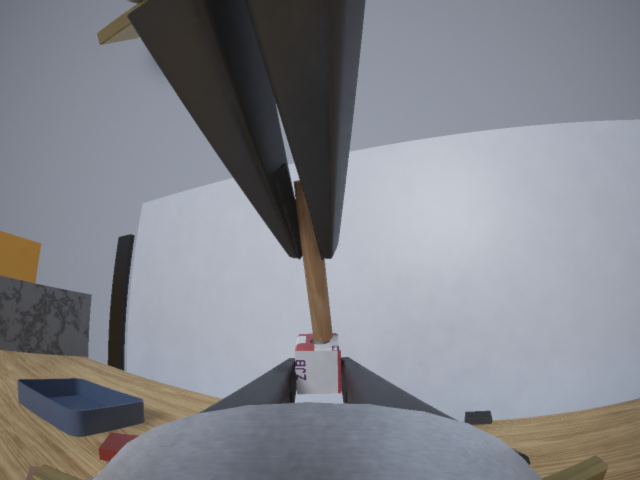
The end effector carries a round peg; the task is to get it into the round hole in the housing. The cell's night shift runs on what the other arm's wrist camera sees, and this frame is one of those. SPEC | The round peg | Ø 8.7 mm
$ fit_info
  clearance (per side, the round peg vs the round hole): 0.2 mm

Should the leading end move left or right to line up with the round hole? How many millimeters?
1.4 mm left
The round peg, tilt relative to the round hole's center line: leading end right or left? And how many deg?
5° right
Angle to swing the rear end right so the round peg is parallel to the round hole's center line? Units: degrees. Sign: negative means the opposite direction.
+5
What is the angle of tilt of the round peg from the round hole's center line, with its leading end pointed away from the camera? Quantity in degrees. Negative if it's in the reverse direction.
+15
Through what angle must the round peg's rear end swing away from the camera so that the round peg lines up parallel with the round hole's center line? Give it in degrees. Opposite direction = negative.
+15
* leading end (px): [323, 336]
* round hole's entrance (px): [320, 341]
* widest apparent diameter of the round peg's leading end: 20 px
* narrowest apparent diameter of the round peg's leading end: 11 px
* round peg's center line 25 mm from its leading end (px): [317, 286]
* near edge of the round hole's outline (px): [320, 344]
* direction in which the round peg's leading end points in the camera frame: [0.10, 0.95, 0.29]
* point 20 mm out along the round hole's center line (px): [318, 297]
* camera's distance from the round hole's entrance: 14.9 cm
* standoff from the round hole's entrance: 2.5 mm
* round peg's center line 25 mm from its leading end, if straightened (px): [321, 281]
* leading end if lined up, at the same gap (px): [319, 335]
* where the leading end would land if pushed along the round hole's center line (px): [323, 342]
